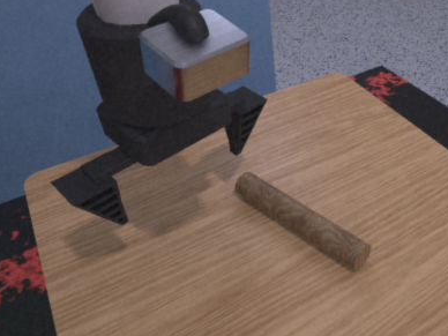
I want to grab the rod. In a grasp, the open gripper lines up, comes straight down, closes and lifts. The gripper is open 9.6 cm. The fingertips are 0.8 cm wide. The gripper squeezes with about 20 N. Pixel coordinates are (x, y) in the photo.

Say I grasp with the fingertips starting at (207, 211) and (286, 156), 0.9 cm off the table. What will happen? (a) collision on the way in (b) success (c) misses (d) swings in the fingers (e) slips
b
